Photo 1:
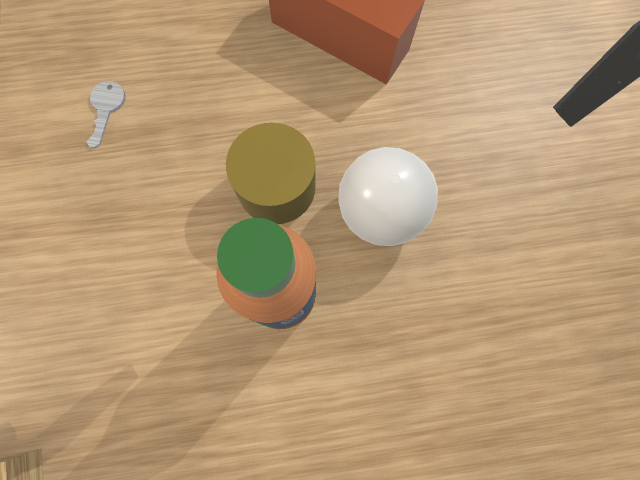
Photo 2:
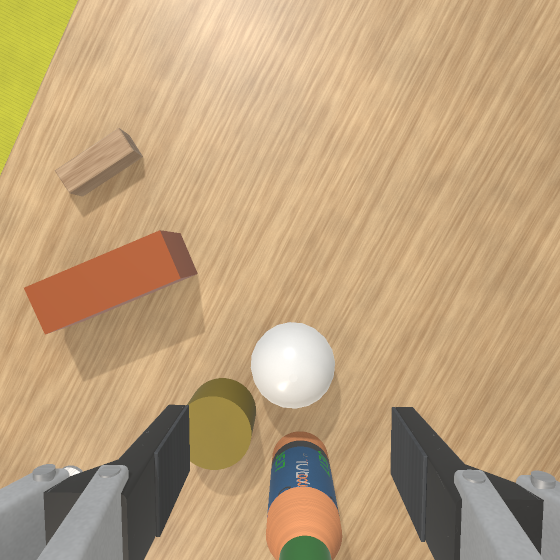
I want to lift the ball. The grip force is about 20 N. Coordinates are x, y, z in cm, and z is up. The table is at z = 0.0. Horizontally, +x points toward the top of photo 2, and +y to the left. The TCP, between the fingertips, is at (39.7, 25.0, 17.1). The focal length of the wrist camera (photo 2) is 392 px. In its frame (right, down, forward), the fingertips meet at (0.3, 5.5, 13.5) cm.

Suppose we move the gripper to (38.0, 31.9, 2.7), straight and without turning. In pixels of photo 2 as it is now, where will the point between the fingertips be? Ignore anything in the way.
(193, 363)

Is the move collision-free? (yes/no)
no
